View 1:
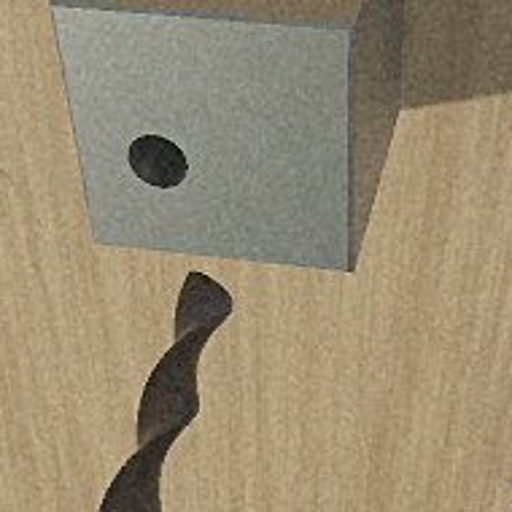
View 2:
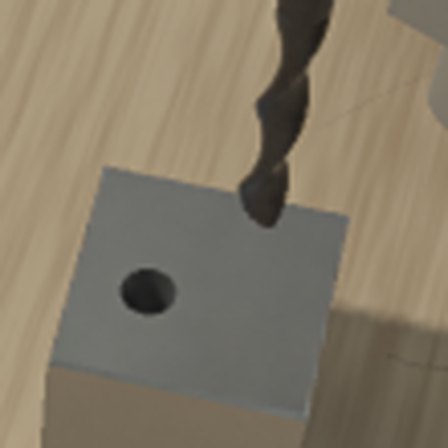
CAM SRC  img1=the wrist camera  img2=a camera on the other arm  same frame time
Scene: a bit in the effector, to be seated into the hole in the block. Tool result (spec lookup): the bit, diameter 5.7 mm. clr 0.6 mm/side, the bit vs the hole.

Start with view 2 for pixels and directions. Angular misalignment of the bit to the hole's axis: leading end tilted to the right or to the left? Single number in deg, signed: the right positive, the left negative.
-1
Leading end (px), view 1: (210, 288)
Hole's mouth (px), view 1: (157, 161)
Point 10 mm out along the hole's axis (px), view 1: (132, 221)
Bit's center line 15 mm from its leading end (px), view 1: (173, 394)
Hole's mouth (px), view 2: (148, 291)
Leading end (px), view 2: (257, 211)
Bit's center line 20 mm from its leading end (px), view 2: (284, 93)
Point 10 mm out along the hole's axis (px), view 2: (155, 243)
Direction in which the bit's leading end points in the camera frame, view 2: [0.01, 0.50, 0.87]
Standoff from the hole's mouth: 19 mm
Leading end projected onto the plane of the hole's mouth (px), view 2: (237, 307)
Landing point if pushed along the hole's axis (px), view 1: (253, 168)

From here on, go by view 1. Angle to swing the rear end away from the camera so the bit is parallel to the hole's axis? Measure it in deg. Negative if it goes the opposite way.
1
